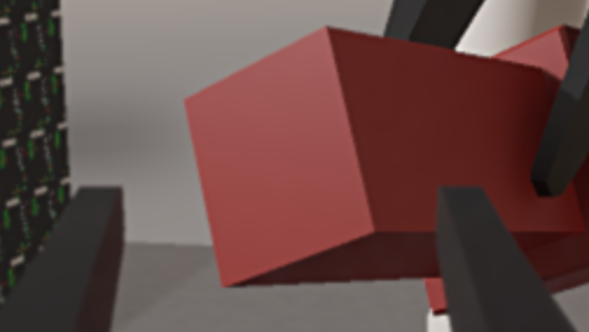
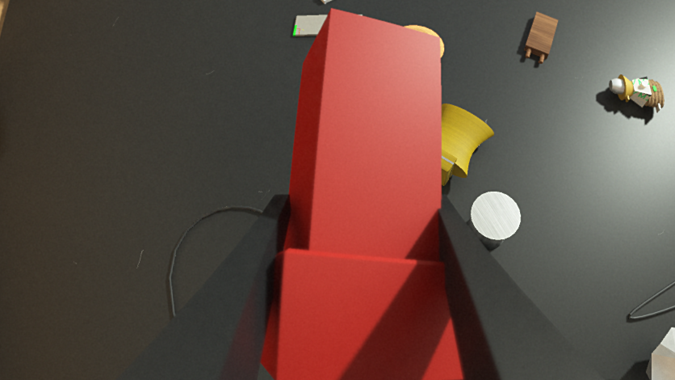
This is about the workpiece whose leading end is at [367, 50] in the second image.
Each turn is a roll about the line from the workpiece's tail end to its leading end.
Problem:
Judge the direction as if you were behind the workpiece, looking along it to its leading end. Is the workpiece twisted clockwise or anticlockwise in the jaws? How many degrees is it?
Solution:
19.9° clockwise
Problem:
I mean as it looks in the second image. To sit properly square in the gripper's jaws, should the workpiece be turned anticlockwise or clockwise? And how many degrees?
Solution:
19.9° anticlockwise
